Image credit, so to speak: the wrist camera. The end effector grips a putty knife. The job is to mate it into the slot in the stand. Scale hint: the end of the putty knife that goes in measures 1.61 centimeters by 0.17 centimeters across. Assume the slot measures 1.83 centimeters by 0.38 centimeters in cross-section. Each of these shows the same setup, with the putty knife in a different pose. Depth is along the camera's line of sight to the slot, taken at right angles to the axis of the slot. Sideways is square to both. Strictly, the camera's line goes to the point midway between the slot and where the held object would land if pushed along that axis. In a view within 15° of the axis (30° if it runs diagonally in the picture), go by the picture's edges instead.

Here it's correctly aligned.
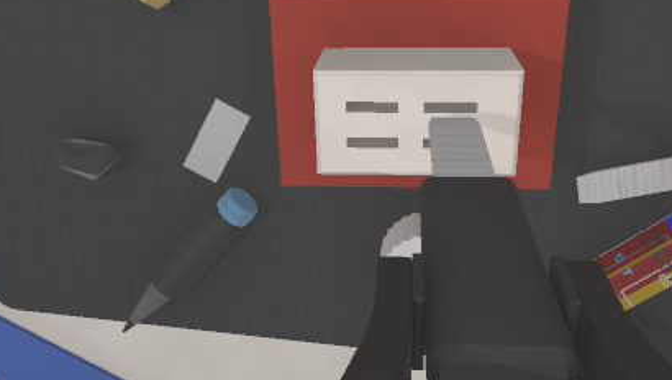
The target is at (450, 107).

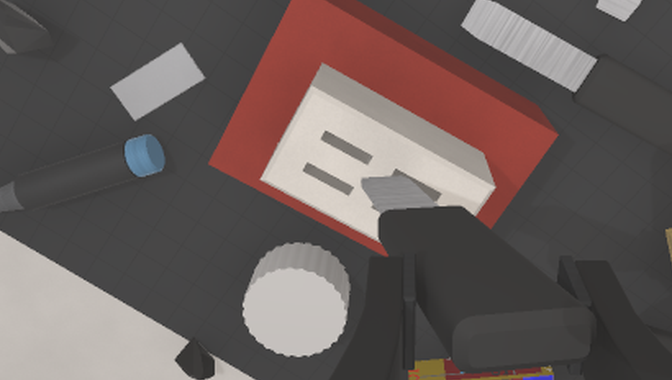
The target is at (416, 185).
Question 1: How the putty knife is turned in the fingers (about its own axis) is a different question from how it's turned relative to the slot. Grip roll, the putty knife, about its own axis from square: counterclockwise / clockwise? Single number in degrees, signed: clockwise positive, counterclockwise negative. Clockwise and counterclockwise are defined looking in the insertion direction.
-1
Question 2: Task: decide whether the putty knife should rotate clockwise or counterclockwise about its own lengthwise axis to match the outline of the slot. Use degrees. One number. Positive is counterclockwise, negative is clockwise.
-30
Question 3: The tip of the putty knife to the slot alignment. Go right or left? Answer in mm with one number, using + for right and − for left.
12
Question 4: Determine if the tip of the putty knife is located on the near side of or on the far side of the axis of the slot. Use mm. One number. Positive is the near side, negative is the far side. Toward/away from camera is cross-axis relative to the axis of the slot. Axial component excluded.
4
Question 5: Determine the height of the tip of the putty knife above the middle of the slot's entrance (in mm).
3 mm

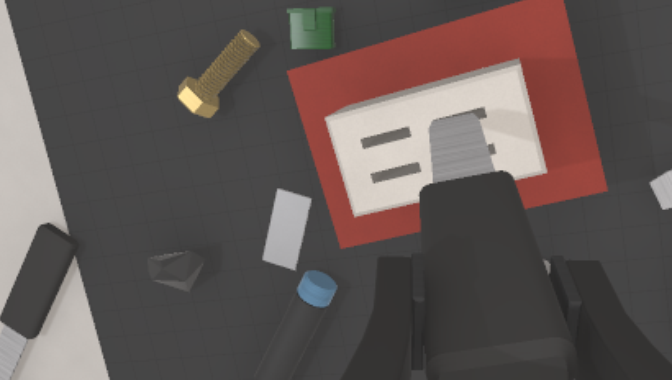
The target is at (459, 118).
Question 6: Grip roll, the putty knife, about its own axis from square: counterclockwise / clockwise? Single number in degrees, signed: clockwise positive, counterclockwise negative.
-12
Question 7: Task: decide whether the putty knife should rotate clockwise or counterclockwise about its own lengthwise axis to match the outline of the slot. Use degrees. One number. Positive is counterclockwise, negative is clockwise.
5
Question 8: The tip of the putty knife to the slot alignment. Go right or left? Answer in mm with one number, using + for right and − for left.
1
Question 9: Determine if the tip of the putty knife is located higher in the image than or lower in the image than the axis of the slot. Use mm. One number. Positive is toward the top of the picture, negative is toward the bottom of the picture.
2
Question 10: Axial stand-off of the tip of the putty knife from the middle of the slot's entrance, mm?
Hard to tell when looking along the axis: probably 0 to 24 mm. A look from the side would help.

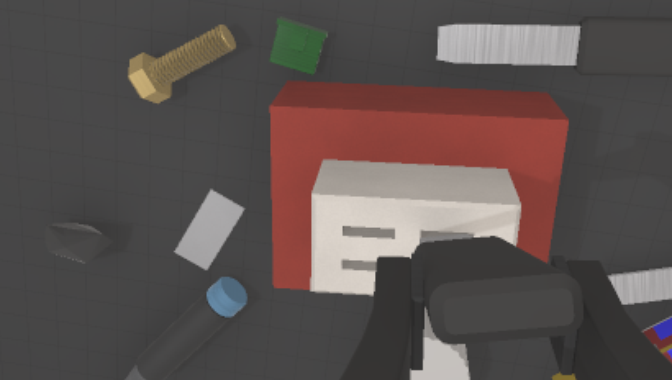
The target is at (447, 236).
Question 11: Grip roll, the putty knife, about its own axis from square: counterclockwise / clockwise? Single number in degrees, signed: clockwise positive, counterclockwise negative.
-6
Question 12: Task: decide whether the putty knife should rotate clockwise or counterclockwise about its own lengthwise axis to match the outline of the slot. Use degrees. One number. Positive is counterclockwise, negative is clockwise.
-8
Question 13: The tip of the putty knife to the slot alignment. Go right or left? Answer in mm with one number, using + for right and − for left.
2
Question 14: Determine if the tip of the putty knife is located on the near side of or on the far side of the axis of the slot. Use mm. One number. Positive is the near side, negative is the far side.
1
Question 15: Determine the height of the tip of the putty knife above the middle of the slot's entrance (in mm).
2 mm

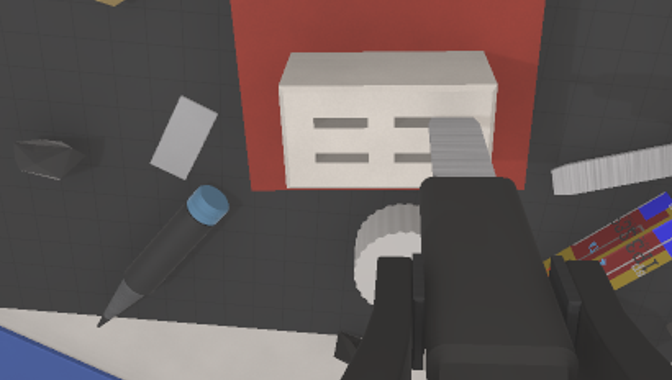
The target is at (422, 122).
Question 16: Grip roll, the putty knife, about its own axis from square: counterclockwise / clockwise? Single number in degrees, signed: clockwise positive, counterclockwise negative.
0
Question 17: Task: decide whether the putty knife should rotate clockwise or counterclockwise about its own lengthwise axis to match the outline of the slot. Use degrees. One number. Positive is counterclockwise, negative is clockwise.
0
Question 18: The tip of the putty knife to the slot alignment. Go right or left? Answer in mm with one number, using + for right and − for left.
-10
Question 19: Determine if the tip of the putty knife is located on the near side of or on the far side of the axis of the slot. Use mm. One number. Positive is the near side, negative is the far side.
0
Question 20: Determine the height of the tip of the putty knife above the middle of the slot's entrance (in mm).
2 mm

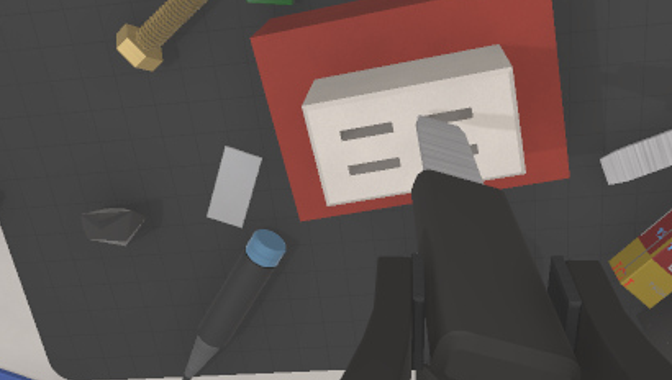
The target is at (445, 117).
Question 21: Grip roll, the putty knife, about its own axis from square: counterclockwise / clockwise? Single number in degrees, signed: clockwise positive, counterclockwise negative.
17
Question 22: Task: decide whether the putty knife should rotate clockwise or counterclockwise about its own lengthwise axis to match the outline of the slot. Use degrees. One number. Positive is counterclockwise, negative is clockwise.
28
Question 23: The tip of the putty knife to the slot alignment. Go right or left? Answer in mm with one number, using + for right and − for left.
2
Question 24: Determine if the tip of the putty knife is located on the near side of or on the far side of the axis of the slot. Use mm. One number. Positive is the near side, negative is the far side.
1
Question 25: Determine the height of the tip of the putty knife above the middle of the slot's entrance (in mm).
6 mm

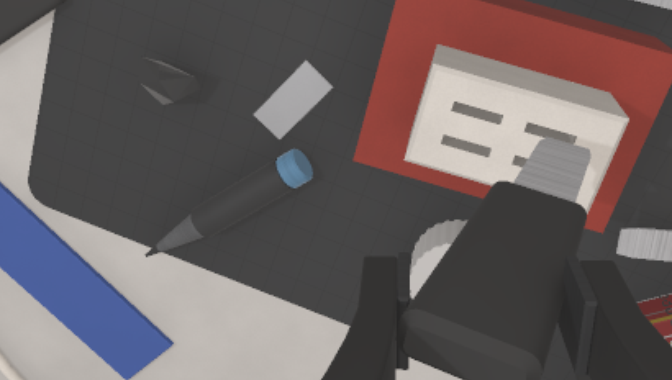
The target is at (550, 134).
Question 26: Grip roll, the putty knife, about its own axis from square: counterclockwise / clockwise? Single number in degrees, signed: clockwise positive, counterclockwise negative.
11
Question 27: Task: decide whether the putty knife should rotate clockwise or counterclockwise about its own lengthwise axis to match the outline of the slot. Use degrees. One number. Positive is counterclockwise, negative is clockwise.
-5
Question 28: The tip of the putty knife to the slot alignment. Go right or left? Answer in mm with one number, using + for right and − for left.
-4
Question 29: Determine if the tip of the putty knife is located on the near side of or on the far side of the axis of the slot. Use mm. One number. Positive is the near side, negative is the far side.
4
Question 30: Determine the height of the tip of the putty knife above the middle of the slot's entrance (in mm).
25 mm
